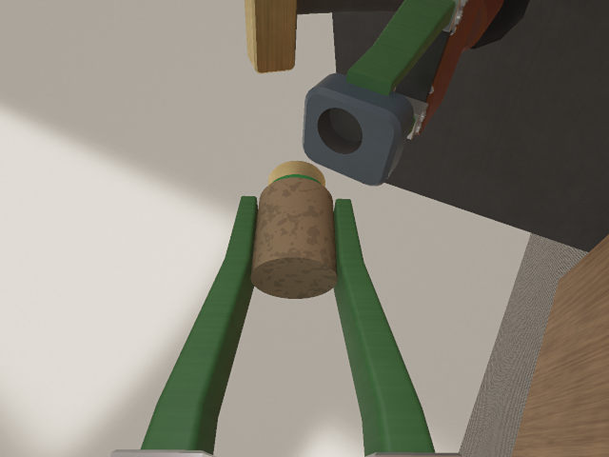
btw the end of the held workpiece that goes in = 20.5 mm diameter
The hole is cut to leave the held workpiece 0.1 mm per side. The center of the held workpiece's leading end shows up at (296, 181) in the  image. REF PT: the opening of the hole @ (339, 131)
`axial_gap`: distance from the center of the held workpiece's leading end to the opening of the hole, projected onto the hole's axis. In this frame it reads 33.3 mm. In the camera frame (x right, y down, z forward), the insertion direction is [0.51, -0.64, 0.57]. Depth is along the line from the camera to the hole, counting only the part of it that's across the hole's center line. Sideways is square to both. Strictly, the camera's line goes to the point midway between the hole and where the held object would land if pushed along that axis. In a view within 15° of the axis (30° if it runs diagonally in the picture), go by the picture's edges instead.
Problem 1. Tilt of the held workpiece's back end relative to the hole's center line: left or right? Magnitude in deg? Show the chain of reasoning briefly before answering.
Leading end at (296, 181)
30 mm back along its center line: (294, 251)
If it were straight, that would be at (245, 235)
The difference has a component of 46.0 px right
At about 3.22 px/mm, that's 46.0 / 3.22 = 14.3 mm
Its back end leans asin(14.3 / 30) = 28° that way, so its leading end points left
=> Right, 28°
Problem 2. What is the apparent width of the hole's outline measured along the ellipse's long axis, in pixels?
51 px
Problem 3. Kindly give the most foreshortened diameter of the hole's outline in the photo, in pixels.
40 px
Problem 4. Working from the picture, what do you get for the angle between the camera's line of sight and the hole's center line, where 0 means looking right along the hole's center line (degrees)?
40°
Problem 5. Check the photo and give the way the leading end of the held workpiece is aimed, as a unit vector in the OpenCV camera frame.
[0.01, -0.80, 0.60]
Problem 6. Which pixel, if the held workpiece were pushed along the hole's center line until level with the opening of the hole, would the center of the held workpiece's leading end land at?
(339, 136)
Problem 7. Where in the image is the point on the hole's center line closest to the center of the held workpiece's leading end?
(296, 176)
